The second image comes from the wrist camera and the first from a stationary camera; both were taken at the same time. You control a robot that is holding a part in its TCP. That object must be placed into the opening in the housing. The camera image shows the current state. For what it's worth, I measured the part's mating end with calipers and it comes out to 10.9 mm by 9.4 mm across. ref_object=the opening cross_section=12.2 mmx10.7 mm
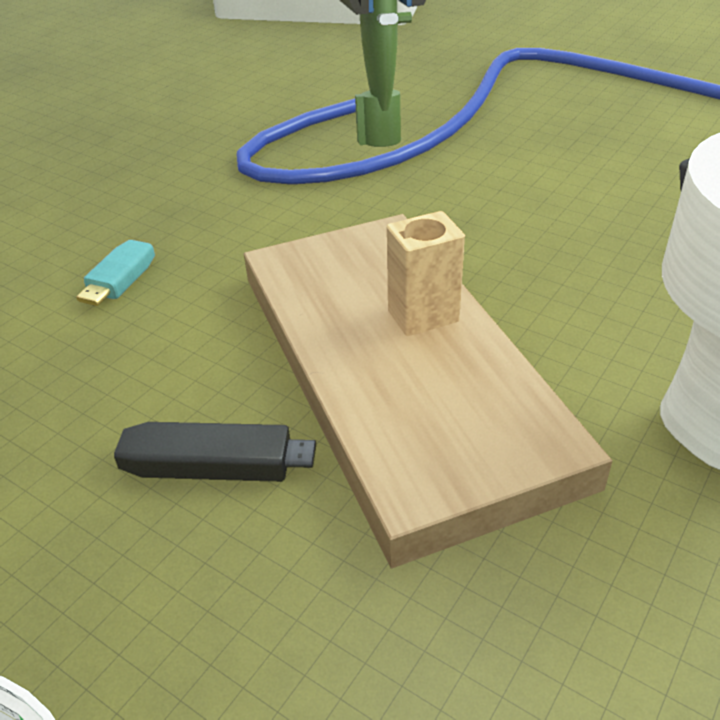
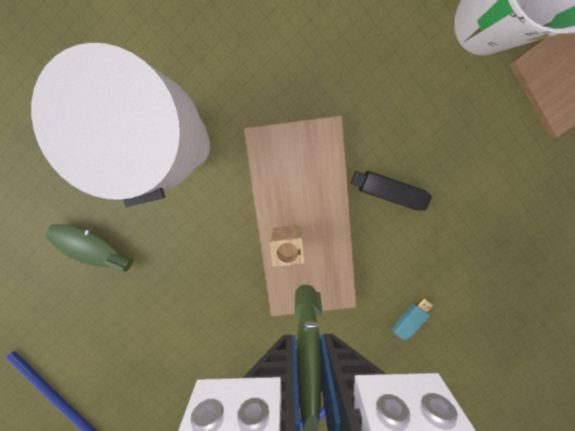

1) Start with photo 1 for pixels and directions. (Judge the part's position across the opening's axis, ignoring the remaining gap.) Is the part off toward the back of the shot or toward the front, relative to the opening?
Toward the back
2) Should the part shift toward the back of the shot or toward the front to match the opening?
Toward the front
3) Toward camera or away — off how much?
8.0 mm away from the camera.
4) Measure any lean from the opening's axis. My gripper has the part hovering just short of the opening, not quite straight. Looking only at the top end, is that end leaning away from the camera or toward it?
Away from the camera.
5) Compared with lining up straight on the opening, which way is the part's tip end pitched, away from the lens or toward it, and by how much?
Toward the lens, 11°
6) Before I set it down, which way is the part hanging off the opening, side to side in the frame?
Left
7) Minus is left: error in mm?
-10.8 mm
